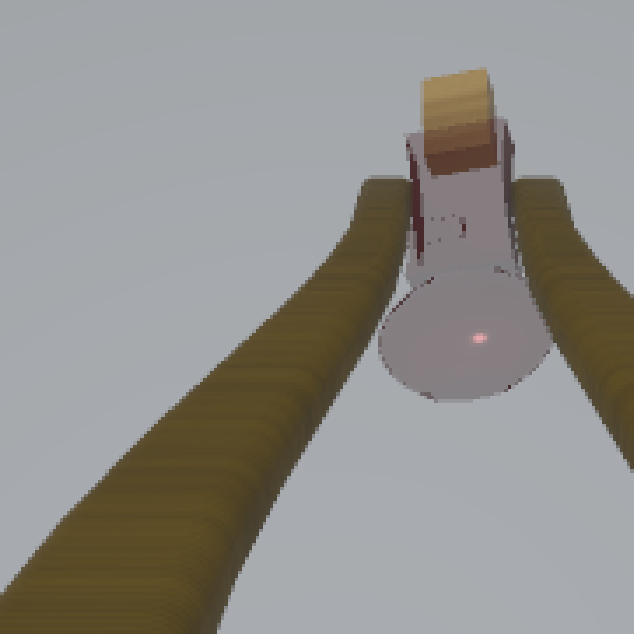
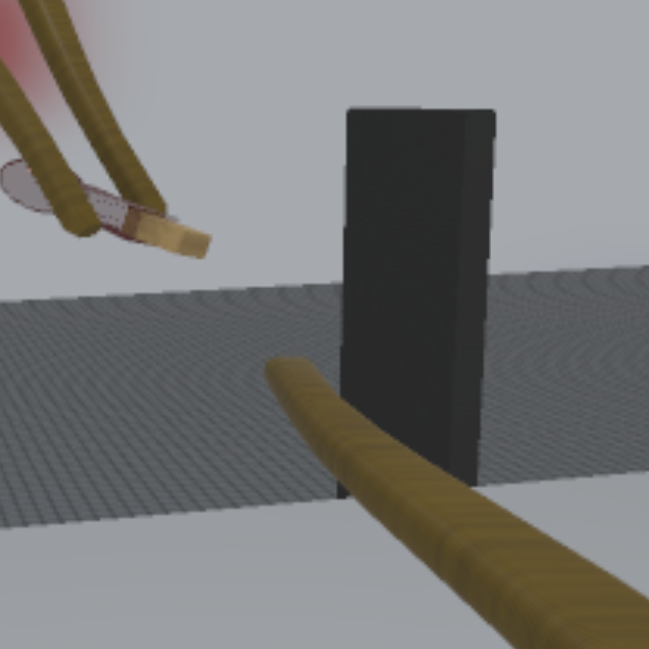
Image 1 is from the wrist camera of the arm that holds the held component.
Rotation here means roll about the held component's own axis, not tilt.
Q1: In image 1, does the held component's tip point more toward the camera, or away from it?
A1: Away
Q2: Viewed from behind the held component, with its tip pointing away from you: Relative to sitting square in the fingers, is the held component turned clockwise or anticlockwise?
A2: Anticlockwise
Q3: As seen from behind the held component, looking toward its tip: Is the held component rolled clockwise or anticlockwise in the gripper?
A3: Anticlockwise
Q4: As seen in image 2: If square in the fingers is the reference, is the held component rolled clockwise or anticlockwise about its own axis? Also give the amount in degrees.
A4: Clockwise, 14°
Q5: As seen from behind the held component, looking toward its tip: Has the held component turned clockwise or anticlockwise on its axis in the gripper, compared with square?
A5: Anticlockwise
